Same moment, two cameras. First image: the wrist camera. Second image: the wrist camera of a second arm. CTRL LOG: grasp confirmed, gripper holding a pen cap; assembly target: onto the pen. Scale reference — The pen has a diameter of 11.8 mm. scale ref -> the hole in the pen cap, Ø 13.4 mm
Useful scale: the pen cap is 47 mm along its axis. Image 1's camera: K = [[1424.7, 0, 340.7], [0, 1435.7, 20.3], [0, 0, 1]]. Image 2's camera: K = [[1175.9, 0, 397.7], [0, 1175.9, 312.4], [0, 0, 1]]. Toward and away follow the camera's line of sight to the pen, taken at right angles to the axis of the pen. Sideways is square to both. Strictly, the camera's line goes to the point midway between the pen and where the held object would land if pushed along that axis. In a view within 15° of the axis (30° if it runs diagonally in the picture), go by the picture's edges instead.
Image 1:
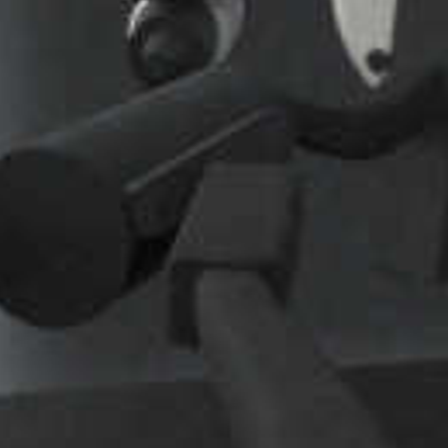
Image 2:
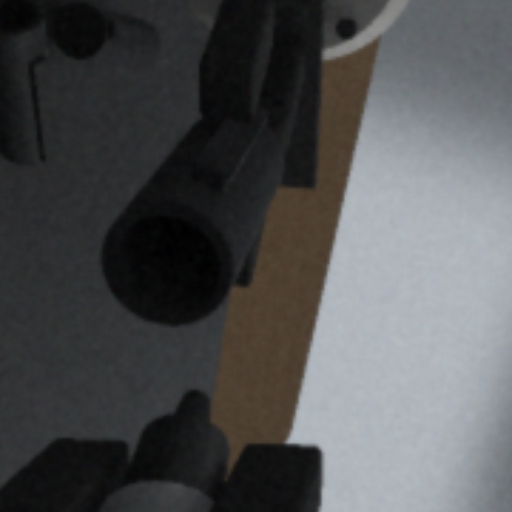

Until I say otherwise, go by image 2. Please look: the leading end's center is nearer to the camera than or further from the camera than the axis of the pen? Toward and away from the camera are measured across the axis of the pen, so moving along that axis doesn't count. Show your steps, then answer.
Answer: Image 2: leading end at (167, 266), pen at (196, 400)
Image 1: leading end at (229, 133), pen at (156, 65)
Let g be the gap along the axis, d the offset away from image 2's camera, and s the offset to the right in image 2
s ≈ -7.8 mm
In image 2 it looks 15.6 mm out along the axis: 0.69 g - 0.72 d - 0.03 s = 15.6
In image 1 it looks 1.1 mm out along the axis: 0.27 g + 0.74 d - 0.62 s = 1.1
Solving: g = 12.3 mm, d = -9.5 mm
Answer: nearer
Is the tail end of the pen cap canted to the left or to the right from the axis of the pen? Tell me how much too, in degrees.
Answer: right, 5°
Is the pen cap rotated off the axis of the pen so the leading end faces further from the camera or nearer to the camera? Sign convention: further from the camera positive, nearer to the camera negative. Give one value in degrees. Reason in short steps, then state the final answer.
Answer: Leading end at (167, 266)
30 mm back along its center line: (212, 193)
If it were straight, that would be at (205, 145)
The difference has a component of 40.5 px further from the camera
At about 5.73 px/mm, that's 40.5 / 5.73 = 7.1 mm
Its tail end leans asin(7.1 / 30) = 14° that way, so its leading end points nearer to the camera
Answer: -14
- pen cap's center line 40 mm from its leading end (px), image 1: (79, 219)
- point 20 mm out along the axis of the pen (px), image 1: (128, 101)
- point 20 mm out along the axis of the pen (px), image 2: (220, 301)
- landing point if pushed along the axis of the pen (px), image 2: (148, 327)
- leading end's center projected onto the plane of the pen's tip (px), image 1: (239, 109)
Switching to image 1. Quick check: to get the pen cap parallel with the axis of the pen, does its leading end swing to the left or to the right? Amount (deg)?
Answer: left, 14°
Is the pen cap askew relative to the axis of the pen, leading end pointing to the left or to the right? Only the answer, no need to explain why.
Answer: right
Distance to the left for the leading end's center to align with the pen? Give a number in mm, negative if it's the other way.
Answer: 12.3
